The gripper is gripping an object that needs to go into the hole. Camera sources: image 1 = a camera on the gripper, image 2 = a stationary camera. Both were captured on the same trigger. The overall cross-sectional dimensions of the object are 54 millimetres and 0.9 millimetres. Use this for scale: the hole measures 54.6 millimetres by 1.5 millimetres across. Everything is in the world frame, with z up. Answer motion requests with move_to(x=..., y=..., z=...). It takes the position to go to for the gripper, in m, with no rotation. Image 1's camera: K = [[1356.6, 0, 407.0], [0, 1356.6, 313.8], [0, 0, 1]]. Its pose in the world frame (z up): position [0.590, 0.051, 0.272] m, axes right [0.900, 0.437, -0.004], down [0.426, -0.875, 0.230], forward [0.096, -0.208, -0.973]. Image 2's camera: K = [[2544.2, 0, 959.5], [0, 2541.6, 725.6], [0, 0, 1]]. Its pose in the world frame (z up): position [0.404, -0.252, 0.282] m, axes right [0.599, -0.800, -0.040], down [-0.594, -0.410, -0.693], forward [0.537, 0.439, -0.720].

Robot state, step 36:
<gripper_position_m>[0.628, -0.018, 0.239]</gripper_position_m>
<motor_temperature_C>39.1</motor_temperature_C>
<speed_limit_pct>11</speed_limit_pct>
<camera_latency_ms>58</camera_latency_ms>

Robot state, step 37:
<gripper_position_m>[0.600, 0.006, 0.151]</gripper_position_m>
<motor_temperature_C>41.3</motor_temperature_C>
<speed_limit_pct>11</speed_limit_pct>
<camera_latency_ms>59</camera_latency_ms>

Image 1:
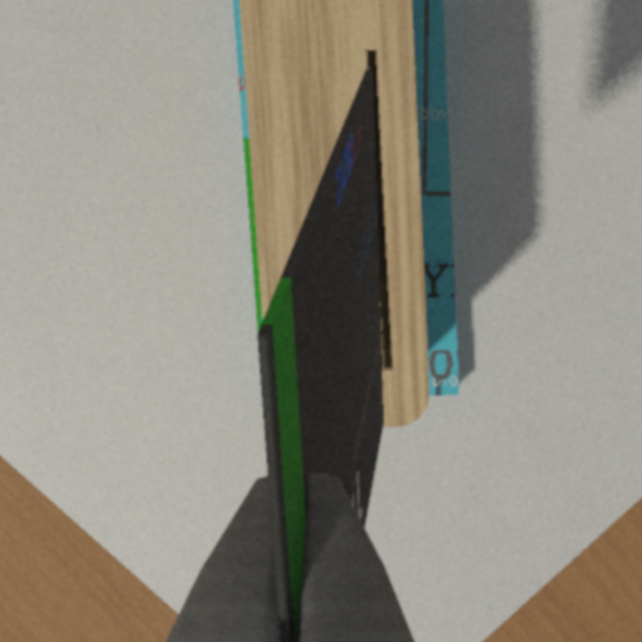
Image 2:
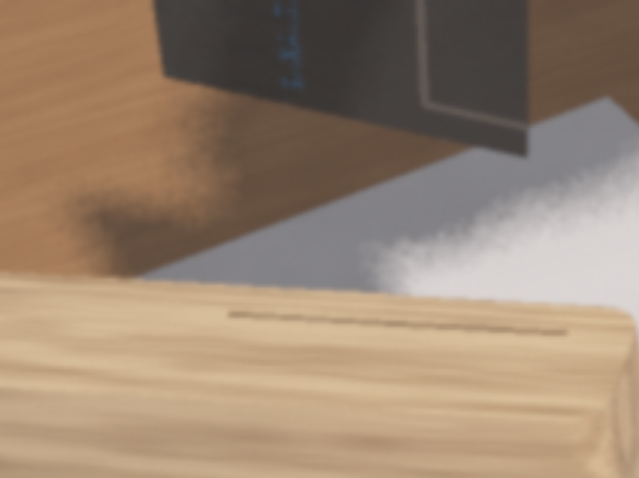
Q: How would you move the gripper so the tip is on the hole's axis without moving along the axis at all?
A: move_to(x=0.600, y=0.006, z=0.151)
